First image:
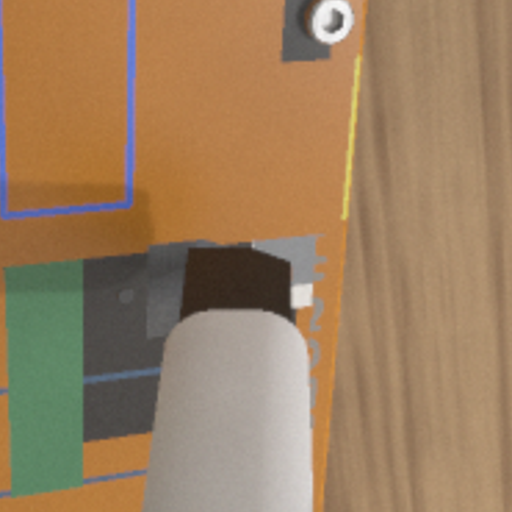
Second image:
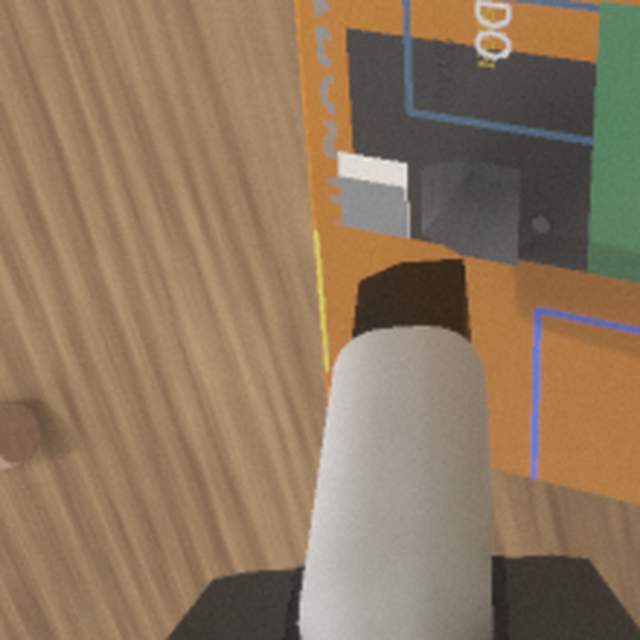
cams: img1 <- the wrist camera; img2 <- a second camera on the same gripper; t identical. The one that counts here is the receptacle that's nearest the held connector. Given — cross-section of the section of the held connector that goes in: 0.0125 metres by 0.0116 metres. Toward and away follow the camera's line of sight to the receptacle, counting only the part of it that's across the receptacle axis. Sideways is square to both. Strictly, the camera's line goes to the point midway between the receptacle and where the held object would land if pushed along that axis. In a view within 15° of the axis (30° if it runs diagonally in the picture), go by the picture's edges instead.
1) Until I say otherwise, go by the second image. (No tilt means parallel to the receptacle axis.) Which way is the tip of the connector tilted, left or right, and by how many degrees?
Left, 16 degrees
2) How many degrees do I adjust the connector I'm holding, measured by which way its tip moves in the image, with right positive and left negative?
16°
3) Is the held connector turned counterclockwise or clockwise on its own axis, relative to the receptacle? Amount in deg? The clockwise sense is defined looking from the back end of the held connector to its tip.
counterclockwise, 5°
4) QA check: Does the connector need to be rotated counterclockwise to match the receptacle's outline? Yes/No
No
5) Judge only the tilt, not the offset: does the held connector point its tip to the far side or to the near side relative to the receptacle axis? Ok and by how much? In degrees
far side, 15°
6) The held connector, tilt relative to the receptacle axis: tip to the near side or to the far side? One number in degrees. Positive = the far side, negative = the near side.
15
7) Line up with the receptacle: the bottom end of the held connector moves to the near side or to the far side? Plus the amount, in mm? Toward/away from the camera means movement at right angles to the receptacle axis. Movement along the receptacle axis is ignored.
near side, 5.3 mm
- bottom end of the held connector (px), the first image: (240, 294)
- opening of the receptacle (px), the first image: (193, 287)
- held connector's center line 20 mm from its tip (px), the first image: (235, 394)
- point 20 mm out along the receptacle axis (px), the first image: (247, 363)
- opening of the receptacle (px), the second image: (469, 210)
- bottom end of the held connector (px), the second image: (415, 310)
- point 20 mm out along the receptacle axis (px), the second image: (401, 303)
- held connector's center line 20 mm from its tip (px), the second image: (410, 415)
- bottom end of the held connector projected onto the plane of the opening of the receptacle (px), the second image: (460, 248)
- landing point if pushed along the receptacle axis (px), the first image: (203, 246)
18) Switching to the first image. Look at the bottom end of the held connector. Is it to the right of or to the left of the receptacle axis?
right
